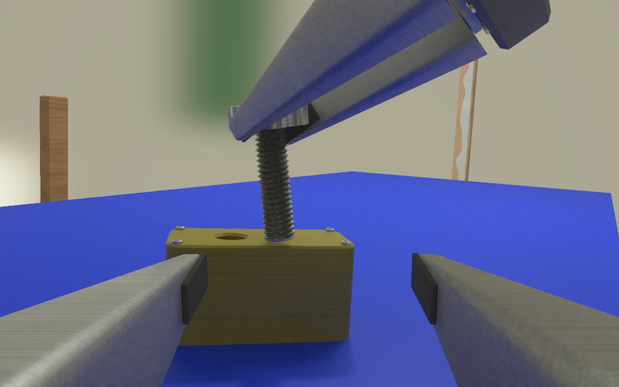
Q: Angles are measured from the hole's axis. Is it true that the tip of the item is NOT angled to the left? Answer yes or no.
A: yes

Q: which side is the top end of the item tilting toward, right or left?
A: left

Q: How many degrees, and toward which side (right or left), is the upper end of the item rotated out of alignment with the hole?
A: 8° to the left

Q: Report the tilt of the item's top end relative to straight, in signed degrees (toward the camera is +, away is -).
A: +3°

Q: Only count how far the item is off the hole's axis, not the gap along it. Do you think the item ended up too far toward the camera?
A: Yes

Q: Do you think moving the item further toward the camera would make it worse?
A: Yes

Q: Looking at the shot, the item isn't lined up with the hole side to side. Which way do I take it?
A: Left
